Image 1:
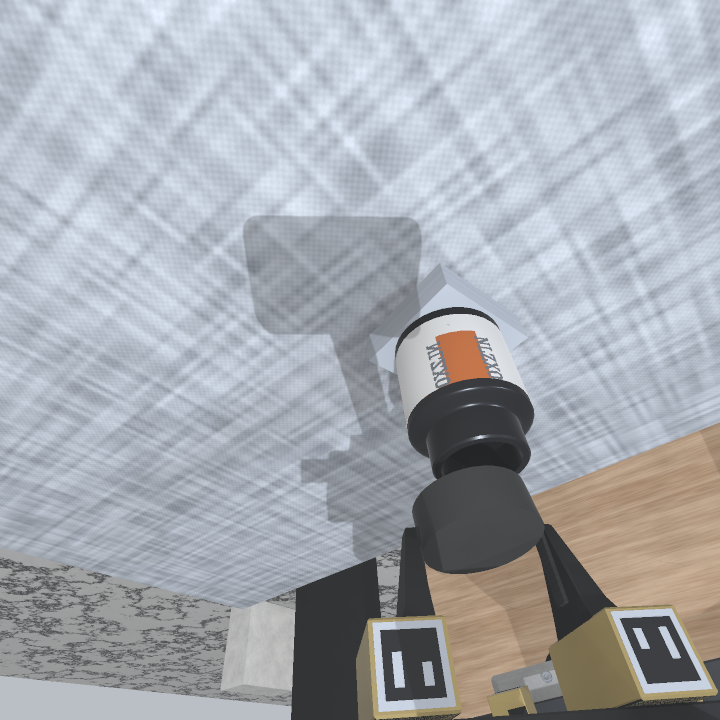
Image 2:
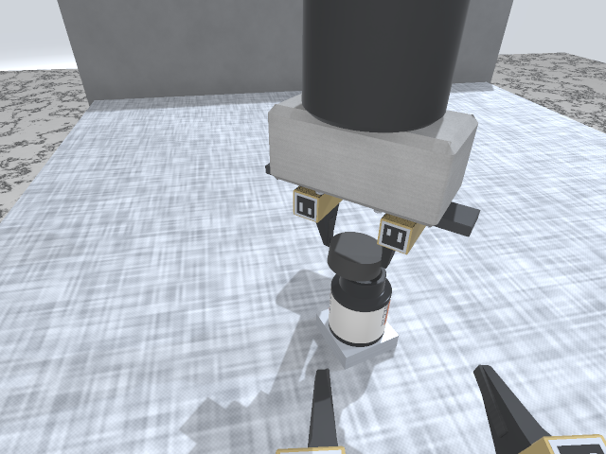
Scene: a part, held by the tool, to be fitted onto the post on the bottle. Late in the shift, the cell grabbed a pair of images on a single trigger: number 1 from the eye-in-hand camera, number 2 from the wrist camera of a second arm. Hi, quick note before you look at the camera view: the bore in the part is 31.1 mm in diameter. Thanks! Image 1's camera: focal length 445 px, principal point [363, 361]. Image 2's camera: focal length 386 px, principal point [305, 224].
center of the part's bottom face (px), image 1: [468, 501]
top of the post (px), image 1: [481, 465]
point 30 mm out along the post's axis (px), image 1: [511, 565]
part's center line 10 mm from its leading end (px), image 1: [479, 531]
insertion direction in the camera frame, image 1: [-0.07, -0.70, 0.71]
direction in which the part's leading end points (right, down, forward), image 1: [-0.14, -0.63, 0.77]
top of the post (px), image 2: [363, 270]
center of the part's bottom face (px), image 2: [353, 264]
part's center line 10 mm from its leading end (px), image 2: [356, 251]
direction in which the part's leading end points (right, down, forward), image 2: [-0.12, 0.85, 0.52]
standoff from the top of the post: 8.3 mm
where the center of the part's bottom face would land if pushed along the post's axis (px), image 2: [352, 273]
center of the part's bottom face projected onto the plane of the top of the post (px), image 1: [462, 477]
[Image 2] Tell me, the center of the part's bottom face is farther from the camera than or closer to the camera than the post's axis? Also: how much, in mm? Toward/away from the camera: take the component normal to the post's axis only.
4.6 mm closer
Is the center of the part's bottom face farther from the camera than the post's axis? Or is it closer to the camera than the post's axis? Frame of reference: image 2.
closer
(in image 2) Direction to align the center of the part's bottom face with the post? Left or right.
right
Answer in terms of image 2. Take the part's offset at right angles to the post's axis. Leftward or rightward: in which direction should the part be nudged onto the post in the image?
Rightward
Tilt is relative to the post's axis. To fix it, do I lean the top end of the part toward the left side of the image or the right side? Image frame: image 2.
Left side
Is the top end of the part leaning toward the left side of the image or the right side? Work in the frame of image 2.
Right side
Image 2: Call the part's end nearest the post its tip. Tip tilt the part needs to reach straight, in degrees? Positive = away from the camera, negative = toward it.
+4°
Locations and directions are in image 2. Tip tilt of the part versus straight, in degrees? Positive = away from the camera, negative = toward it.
-4°
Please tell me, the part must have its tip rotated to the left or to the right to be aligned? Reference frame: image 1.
To the right.
